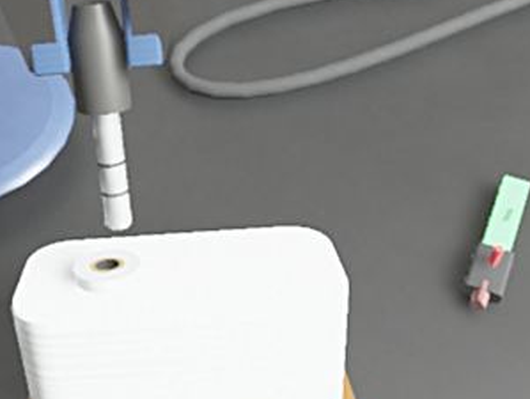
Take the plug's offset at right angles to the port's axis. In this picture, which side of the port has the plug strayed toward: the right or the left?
It has strayed toward the right.

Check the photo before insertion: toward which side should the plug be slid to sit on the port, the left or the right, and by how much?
The left, 4 mm

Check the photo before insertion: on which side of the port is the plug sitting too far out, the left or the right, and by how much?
The right, 4 mm
